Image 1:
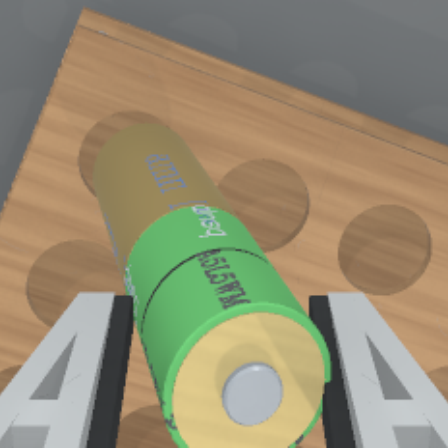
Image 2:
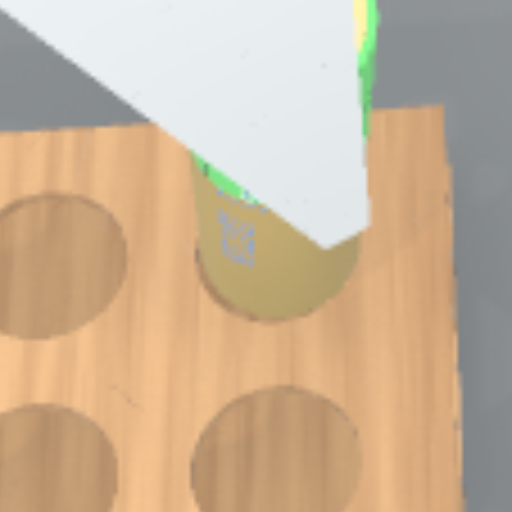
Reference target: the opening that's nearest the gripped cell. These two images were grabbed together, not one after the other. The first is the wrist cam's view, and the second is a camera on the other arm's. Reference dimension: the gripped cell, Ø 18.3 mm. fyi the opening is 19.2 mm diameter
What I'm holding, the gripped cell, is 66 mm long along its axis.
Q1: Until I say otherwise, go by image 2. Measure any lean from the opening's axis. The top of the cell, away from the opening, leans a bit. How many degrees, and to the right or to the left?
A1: 4° to the right

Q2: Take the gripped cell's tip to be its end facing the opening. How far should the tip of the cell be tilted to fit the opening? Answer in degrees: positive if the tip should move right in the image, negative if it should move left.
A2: +4°

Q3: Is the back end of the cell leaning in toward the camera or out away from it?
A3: toward

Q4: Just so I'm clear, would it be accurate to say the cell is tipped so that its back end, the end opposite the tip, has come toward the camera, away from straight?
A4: Yes

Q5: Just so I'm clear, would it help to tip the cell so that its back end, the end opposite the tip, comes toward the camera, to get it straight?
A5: No

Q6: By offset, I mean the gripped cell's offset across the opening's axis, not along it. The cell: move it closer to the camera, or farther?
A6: Farther
